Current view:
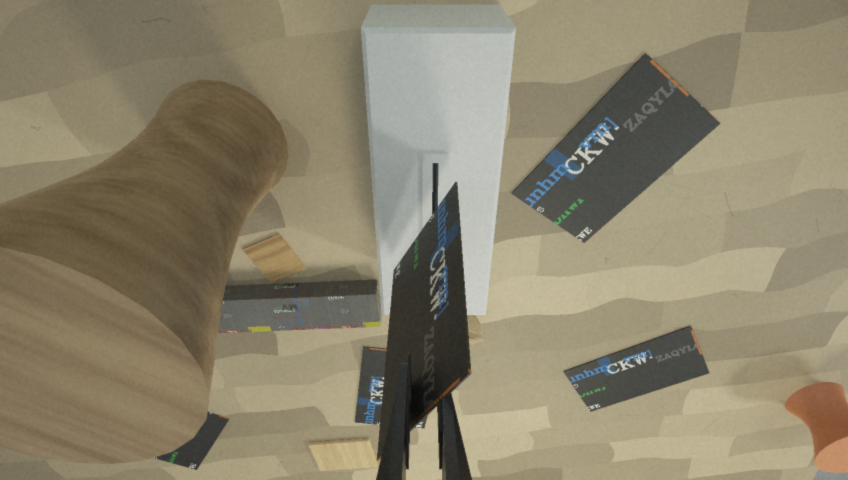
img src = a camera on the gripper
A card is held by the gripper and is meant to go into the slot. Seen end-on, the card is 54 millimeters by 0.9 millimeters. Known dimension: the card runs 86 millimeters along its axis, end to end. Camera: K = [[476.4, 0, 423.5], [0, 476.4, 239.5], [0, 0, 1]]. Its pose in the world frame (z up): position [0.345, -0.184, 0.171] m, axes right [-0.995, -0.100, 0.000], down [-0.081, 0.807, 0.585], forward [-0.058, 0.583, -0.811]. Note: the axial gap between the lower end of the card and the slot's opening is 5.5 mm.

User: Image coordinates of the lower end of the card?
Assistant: [423, 229]

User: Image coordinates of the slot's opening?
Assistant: [434, 222]

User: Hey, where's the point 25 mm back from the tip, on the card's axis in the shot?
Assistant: [422, 270]

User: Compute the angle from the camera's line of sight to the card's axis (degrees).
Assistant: 39

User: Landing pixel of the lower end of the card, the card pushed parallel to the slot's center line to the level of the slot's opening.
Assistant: [423, 221]

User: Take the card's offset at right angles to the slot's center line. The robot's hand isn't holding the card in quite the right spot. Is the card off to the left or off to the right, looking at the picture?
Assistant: It's off to the left.

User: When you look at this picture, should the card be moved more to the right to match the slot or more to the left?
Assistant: right

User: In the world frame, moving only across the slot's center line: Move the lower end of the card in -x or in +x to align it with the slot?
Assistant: -x

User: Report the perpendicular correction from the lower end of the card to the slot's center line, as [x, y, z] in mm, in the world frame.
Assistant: [-5.0, -0.4, 0.0]

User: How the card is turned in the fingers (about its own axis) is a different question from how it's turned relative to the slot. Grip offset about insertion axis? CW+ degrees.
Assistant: +29°

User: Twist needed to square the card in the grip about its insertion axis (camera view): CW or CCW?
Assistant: CCW

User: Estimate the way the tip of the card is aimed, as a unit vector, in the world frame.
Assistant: [-0.01, -0.08, -1.00]

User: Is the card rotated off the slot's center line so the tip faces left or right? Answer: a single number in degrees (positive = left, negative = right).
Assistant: -1

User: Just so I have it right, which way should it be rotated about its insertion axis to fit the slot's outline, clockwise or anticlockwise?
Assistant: Anticlockwise

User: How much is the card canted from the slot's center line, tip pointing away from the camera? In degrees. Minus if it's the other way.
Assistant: -4

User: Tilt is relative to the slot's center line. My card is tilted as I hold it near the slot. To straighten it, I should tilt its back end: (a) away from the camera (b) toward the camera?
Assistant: b
